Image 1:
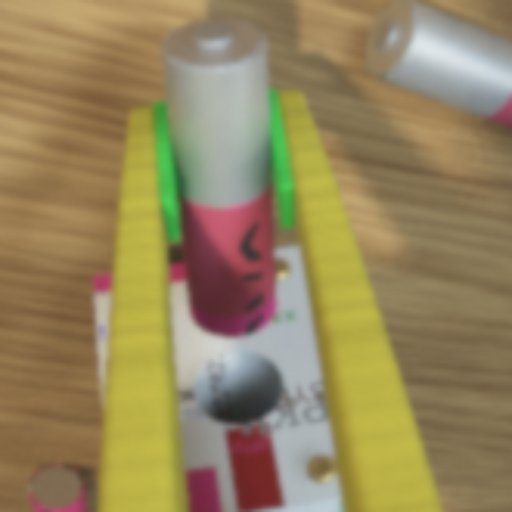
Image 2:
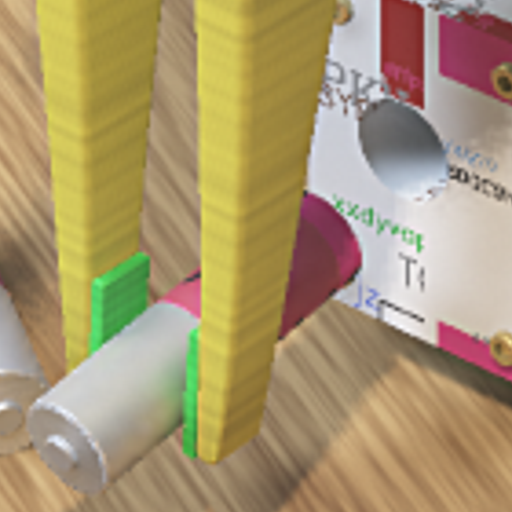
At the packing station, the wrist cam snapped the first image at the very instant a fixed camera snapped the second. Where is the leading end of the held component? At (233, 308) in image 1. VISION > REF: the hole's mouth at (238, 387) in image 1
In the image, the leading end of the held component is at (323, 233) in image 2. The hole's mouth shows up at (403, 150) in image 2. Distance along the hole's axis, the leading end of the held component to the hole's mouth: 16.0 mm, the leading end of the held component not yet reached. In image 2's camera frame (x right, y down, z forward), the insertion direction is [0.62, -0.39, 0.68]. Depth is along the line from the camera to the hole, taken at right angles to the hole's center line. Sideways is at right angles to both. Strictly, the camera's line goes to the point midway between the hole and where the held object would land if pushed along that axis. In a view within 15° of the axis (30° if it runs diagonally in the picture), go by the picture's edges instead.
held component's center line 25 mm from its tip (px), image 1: (224, 187)
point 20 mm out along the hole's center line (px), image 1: (230, 318)
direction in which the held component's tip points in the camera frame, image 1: [0.05, 0.86, 0.50]
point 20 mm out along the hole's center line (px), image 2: (308, 217)
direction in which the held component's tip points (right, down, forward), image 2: [0.64, -0.50, 0.58]
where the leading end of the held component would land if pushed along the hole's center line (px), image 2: (398, 179)
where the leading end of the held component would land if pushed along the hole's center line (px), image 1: (239, 362)

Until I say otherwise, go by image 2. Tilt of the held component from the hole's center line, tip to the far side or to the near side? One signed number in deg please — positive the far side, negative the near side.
-7.4

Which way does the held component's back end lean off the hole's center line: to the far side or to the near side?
far side

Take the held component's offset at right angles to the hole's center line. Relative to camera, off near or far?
Far

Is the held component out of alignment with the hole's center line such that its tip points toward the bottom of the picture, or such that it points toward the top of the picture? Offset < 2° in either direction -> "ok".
up

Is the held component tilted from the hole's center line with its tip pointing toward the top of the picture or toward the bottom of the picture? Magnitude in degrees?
3.9° up

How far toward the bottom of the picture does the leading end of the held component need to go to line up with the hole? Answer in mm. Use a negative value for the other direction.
-3

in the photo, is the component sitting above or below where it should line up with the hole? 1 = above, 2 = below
2

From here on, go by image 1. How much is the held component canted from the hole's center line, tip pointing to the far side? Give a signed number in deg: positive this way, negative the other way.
-8.1
